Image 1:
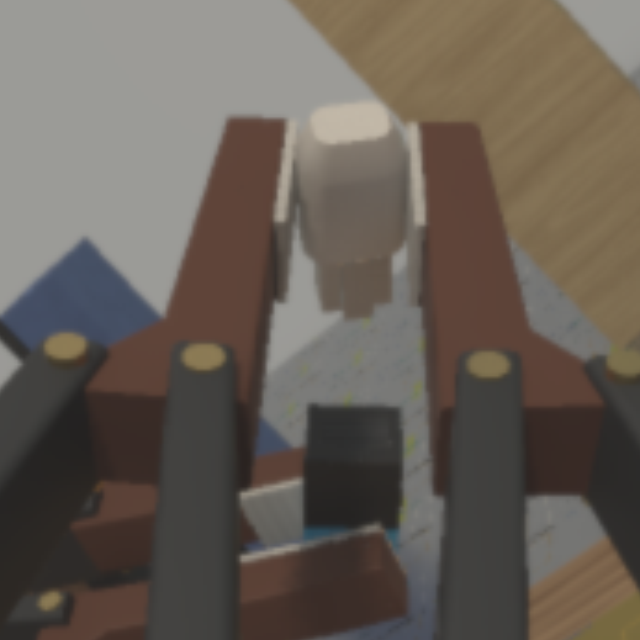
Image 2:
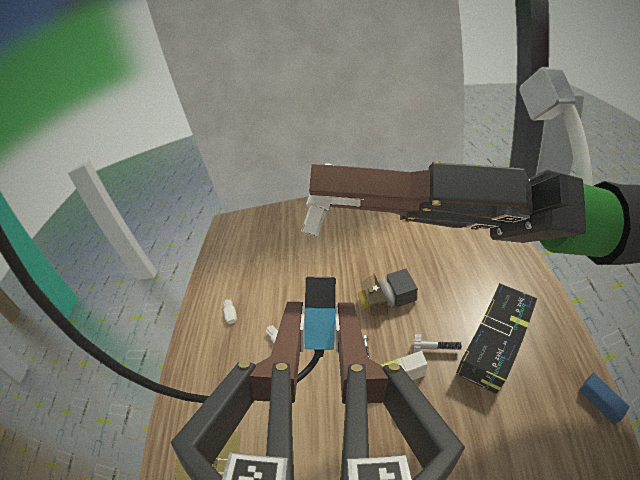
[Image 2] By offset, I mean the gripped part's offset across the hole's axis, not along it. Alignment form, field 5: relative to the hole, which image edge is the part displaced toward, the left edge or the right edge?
Left edge
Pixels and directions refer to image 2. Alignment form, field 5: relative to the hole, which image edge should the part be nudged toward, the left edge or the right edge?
Right edge
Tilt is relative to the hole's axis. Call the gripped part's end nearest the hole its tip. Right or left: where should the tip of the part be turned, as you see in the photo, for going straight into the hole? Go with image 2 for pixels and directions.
right
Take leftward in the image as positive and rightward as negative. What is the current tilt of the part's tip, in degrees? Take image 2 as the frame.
18°
